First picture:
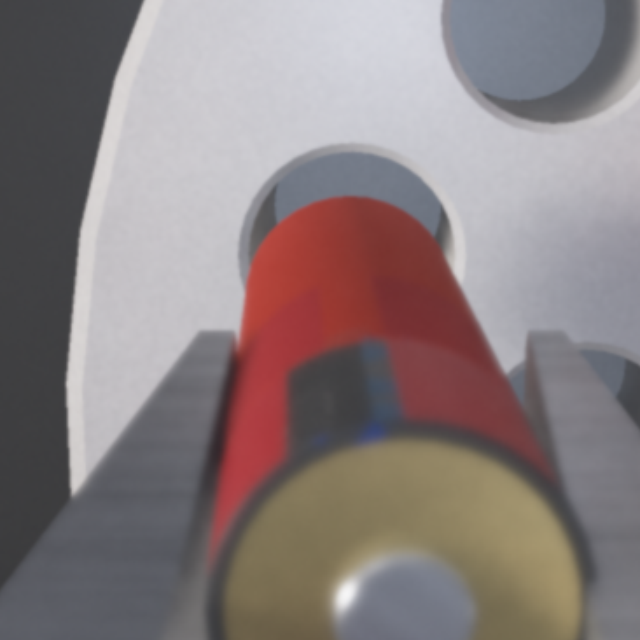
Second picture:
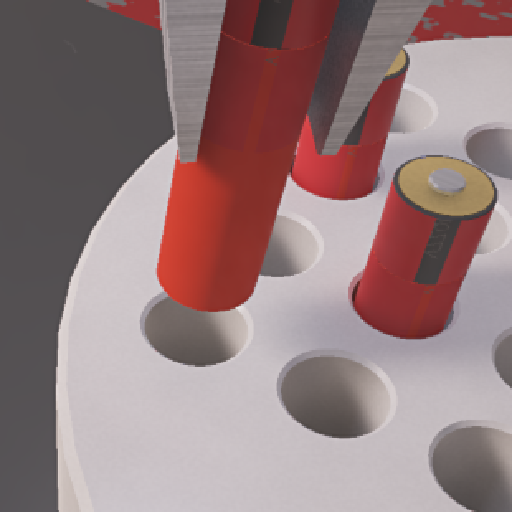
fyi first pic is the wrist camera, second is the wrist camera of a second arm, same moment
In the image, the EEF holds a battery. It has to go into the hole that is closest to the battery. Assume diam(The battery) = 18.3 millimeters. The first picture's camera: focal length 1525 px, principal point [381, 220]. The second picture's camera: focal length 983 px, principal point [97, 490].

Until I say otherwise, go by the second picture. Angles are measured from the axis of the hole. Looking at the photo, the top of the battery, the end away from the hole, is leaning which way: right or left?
right
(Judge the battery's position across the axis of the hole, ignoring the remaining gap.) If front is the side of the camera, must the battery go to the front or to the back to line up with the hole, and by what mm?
To the back, 1.4 mm.
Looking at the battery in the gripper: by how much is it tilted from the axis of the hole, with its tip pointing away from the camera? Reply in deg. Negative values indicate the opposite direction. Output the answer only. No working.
1
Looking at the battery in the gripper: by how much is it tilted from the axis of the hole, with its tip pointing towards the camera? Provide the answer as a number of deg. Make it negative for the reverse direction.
-1
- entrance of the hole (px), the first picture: [351, 256]
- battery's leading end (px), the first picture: [349, 297]
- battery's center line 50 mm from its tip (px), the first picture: [384, 497]
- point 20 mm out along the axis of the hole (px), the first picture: [347, 295]
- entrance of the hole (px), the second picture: [196, 324]
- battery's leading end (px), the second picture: [205, 276]
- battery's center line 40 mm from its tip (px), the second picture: [252, 76]
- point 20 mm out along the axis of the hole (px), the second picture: [208, 243]
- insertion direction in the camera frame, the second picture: [-0.02, 0.58, 0.81]
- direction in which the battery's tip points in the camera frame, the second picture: [-0.08, 0.56, 0.82]
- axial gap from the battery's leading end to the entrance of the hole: 13.4 mm
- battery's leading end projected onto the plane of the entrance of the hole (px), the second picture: [198, 330]
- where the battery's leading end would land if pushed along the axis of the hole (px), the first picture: [352, 271]
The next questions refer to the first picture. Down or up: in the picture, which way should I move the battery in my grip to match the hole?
up
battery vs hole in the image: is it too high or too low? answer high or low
low
